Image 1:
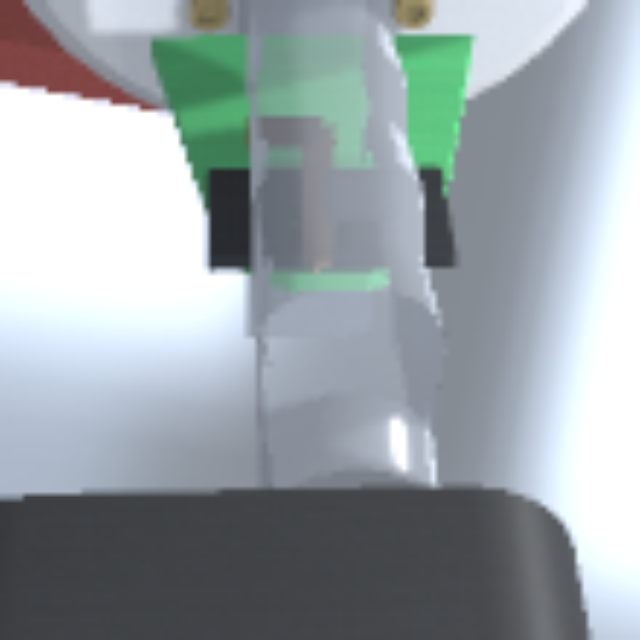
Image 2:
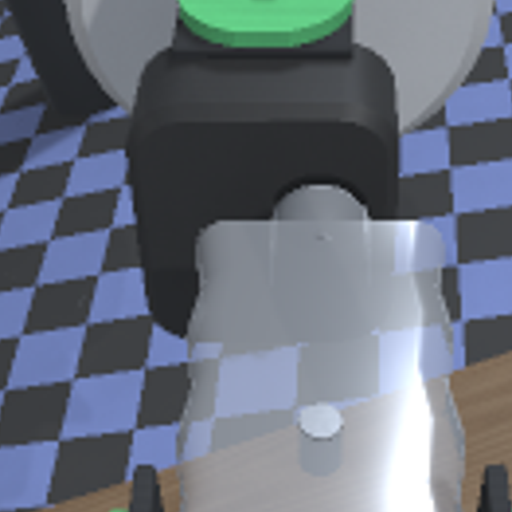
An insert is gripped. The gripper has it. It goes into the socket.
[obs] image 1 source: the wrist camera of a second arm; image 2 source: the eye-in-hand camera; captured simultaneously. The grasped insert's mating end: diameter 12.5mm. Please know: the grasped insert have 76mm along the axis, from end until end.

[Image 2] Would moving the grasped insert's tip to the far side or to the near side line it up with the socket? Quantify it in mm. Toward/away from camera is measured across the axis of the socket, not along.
Far side, 2.4 mm
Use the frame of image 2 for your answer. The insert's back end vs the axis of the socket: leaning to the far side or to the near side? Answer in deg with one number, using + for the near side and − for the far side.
0
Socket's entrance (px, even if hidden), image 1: (320, 576)
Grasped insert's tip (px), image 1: (352, 529)
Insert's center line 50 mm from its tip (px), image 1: (320, 118)
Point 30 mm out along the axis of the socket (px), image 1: (304, 290)
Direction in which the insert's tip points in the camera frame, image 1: [0.03, 0.74, -0.67]
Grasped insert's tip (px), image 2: (320, 221)
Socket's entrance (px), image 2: (319, 213)
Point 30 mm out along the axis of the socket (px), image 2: (319, 385)
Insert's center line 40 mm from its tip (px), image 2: (320, 473)
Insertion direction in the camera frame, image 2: [-0.03, -0.74, 0.67]
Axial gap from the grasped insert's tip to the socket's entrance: 4.2 mm
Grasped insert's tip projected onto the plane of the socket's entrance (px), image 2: (320, 200)
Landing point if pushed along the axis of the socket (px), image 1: (355, 575)
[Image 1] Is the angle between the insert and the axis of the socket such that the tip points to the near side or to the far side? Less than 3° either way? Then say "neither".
neither
